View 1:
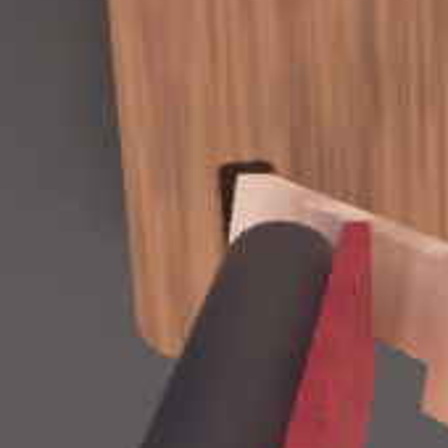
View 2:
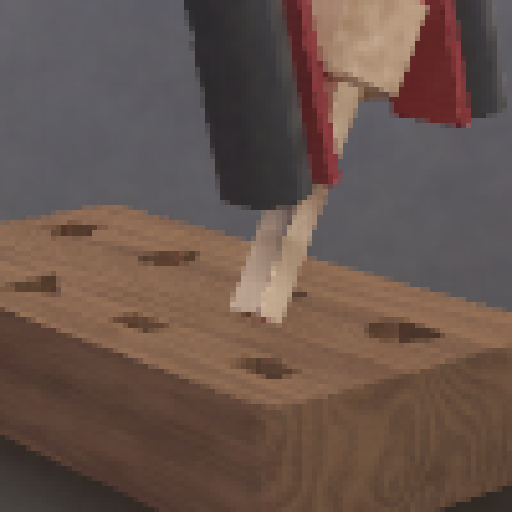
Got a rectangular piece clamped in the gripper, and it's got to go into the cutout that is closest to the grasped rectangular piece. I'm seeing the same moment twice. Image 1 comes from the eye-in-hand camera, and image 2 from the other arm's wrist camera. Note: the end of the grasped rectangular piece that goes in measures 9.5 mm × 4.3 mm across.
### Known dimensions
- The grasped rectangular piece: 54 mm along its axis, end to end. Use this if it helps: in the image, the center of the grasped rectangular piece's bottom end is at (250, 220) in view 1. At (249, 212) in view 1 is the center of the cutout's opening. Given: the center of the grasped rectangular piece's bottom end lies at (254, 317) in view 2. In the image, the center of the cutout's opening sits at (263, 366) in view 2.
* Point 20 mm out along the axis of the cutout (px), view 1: (259, 287)
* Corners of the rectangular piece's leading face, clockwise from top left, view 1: (237, 173), (274, 174), (261, 266), (225, 267)
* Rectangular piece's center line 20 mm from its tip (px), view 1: (368, 272)
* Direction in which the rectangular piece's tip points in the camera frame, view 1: [-0.65, -0.23, 0.72]
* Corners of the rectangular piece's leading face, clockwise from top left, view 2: (227, 309), (257, 314), (281, 324), (251, 319)
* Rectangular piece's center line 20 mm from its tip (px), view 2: (299, 190)
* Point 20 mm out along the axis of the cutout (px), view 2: (261, 232)
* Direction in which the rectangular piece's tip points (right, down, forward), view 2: [-0.35, 0.91, -0.23]
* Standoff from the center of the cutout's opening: 7.1 mm
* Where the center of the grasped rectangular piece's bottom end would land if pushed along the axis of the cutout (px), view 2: (255, 363)
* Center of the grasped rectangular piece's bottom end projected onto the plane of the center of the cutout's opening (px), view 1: (246, 196)
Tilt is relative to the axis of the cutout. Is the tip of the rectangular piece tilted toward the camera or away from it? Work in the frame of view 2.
toward
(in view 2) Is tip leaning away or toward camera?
toward
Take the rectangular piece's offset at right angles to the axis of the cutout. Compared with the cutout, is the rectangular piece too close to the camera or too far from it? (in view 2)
Too far
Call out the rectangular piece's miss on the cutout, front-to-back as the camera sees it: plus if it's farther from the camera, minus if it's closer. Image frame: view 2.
+1.3 mm
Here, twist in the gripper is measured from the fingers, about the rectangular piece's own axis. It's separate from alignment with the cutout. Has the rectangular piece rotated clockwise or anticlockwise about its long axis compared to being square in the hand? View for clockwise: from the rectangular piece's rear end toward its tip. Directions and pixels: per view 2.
Clockwise
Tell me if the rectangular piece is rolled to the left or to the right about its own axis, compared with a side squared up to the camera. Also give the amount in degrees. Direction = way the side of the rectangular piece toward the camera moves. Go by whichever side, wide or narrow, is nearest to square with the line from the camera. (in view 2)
Unclear from this view: somewhere between 7.0 degrees right and 44.0 degrees right. I'd look again from closer, or from another side.
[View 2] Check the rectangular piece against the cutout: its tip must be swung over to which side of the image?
Right
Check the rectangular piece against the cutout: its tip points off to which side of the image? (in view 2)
Left
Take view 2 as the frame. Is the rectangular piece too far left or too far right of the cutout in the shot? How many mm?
Left, 1.2 mm
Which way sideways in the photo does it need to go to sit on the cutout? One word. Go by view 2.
right
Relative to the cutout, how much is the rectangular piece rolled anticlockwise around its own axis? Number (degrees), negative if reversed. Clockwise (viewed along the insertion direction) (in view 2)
-13.4
